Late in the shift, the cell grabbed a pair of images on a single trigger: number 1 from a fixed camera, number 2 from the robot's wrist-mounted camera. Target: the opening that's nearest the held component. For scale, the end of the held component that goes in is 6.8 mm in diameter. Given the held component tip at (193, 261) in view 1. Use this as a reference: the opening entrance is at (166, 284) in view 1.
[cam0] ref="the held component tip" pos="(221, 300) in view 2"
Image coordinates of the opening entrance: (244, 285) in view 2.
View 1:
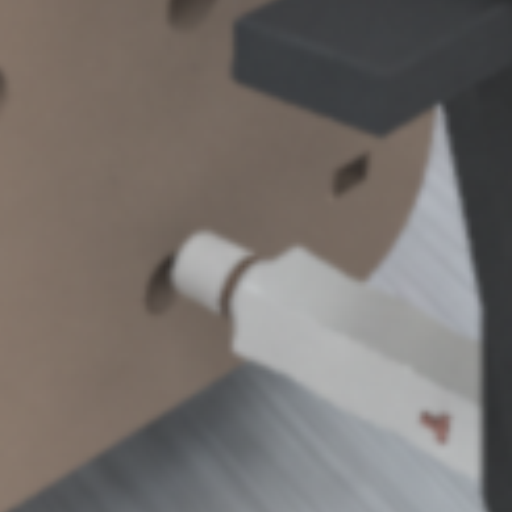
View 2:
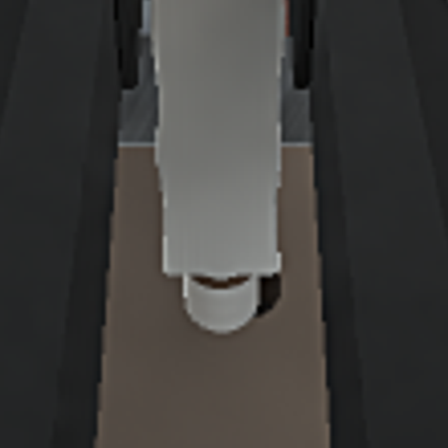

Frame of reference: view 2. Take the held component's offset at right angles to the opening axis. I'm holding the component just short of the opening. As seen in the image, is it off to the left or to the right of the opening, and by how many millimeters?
To the left, 2 mm
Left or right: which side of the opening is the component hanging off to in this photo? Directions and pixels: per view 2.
left
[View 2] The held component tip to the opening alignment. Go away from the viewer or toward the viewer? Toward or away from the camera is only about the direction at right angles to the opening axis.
away
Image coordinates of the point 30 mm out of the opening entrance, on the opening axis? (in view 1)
(398, 407)
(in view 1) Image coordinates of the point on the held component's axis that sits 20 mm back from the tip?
(347, 341)
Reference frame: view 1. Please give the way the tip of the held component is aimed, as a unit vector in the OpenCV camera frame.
[-0.74, -0.43, 0.51]
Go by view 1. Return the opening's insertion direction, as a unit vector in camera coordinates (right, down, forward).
[-0.74, -0.44, 0.51]
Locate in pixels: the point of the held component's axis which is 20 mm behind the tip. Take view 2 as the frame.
(219, 148)
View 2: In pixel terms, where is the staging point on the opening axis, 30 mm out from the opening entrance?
(247, 51)
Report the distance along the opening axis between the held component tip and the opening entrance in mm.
2 mm
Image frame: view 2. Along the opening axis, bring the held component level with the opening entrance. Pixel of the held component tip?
(221, 310)
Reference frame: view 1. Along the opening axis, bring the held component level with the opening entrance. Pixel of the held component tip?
(181, 255)
